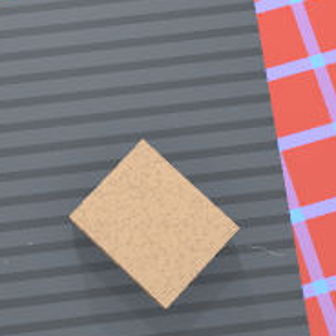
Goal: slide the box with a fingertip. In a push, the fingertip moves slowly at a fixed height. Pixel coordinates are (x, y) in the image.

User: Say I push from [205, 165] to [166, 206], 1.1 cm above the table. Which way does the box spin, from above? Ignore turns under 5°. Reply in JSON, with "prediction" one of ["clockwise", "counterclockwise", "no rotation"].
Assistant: {"prediction": "no rotation"}
